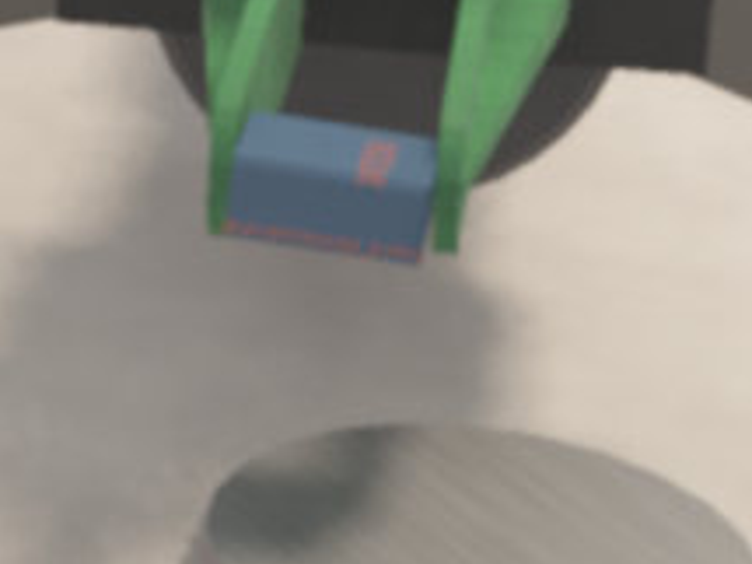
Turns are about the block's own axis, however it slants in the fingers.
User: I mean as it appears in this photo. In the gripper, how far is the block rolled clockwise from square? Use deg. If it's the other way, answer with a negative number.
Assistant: 4
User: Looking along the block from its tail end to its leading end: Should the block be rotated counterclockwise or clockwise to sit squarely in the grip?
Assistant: clockwise
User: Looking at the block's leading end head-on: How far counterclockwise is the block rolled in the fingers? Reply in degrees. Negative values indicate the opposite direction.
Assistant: -4
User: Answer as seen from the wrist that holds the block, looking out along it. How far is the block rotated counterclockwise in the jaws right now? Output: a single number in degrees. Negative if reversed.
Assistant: 4
